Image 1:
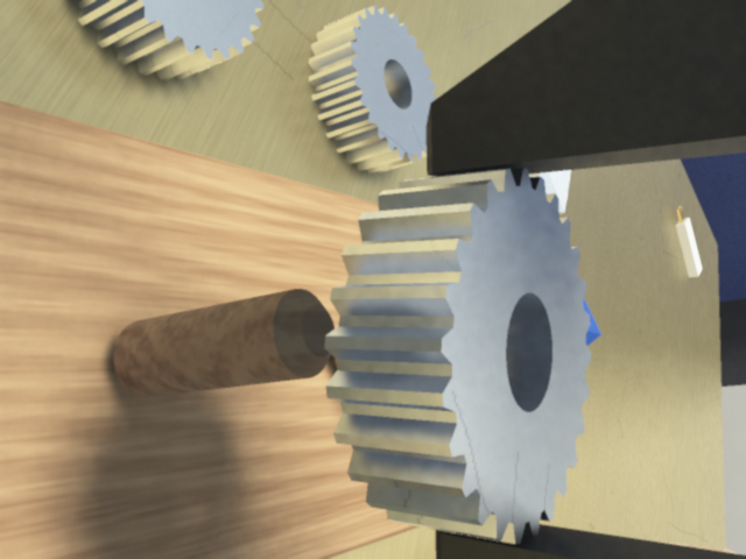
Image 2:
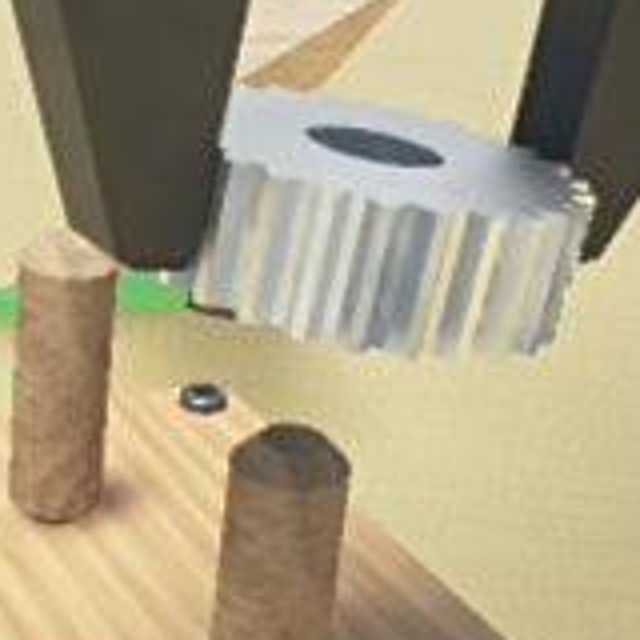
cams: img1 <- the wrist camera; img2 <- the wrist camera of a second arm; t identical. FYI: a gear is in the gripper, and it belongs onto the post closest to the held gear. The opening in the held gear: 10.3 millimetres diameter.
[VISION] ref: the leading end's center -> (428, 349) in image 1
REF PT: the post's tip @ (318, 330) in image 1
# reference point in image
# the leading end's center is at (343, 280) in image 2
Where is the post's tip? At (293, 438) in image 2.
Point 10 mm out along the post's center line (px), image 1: (400, 317)
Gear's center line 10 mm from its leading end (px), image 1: (527, 352)
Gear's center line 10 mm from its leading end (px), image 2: (374, 149)
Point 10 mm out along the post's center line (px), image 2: (307, 317)
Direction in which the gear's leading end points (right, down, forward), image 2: [-0.18, 0.91, 0.38]
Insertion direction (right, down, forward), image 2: [-0.07, 0.89, 0.46]
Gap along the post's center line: 12.3 mm
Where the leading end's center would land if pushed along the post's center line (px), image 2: (324, 428)
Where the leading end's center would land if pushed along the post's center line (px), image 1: (326, 362)
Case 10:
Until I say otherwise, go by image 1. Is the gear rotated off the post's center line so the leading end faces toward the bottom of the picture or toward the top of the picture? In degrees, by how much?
8° up
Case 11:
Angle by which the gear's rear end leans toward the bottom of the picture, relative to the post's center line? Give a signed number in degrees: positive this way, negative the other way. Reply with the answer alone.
8
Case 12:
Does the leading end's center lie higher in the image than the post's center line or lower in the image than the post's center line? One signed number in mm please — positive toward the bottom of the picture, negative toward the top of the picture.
3.3
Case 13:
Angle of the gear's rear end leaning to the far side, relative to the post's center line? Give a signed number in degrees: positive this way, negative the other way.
0
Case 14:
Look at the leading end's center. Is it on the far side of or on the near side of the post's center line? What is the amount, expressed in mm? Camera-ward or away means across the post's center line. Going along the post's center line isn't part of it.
0.5 mm to the far side
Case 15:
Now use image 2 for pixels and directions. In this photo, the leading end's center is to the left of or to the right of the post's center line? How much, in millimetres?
2.3 mm right
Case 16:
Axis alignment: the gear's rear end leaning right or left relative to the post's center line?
Right
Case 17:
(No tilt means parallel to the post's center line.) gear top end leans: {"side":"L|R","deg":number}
{"side":"R","deg":6}
